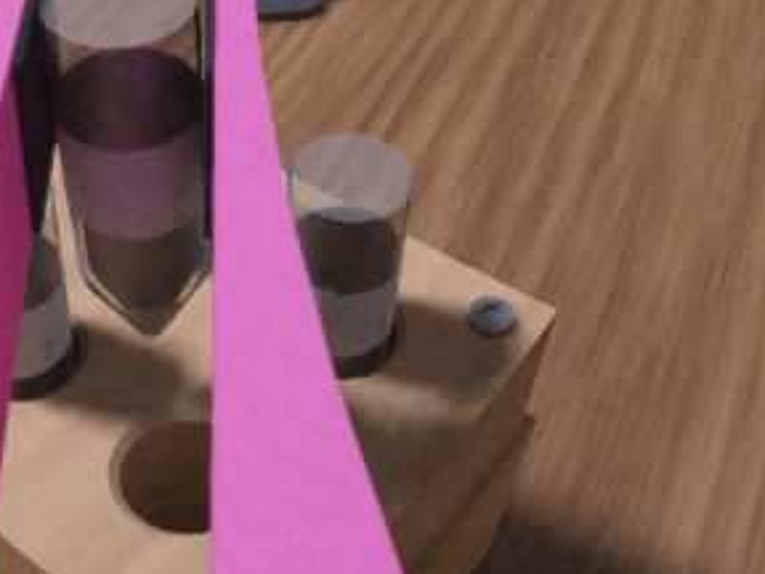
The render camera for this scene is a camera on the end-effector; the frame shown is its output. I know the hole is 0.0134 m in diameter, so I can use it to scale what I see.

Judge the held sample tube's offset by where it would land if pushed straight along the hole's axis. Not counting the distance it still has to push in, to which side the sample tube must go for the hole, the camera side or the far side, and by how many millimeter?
To the camera side, 11.3 mm.

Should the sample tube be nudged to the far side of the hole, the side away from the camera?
No

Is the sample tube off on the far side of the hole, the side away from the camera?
Yes

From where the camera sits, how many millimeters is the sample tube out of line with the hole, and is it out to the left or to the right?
2.9 mm, to the left

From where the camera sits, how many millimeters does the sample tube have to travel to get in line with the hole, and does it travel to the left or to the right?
2.9 mm, to the right

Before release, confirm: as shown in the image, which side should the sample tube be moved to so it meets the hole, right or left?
Right

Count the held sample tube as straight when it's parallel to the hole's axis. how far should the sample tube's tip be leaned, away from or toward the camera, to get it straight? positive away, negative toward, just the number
-3°

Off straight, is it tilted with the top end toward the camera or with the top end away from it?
Top toward

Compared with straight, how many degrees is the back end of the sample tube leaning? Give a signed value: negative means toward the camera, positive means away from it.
-3°

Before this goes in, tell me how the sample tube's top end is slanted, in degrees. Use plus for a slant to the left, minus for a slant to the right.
+2°
